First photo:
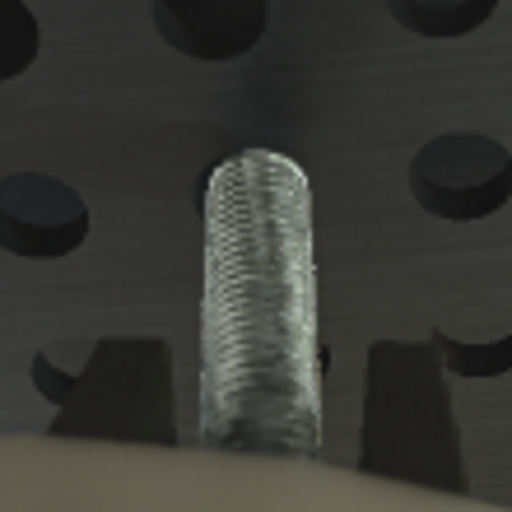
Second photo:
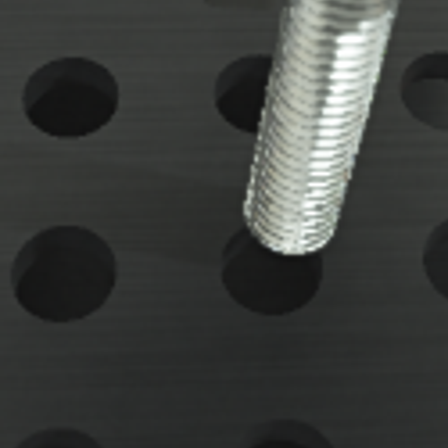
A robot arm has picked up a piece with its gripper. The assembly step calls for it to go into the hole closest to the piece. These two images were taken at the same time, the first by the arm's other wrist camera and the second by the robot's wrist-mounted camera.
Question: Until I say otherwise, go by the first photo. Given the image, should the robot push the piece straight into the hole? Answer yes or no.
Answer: No. Swing the piece's back end 3° left and 5° away from the camera, pivoting on its tip. Move the piece 0.0008 m left and 0.0032 m away from the camera. Then guide it straight in.
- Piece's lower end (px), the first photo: [258, 191]
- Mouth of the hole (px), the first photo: [247, 197]
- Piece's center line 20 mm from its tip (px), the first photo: [259, 342]
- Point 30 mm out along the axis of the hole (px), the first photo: [224, 460]
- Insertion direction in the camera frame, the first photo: [-0.02, -0.65, 0.76]
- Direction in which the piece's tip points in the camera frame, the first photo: [-0.07, -0.58, 0.81]
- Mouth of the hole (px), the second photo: [271, 266]
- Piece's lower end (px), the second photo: [290, 215]
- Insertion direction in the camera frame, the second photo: [-0.08, 0.66, 0.75]
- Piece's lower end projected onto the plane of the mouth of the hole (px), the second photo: [287, 235]
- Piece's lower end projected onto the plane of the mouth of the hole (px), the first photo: [260, 166]
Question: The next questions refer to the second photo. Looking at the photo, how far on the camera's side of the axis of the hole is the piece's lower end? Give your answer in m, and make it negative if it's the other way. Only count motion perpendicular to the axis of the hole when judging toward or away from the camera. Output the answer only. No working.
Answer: -0.0031
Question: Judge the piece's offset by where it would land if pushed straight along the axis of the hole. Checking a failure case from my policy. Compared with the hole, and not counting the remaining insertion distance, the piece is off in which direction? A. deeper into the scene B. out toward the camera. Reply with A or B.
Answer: A
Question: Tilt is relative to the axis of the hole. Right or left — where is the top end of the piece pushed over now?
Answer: It is pushed over to the right.
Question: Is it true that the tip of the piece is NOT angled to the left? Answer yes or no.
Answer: no
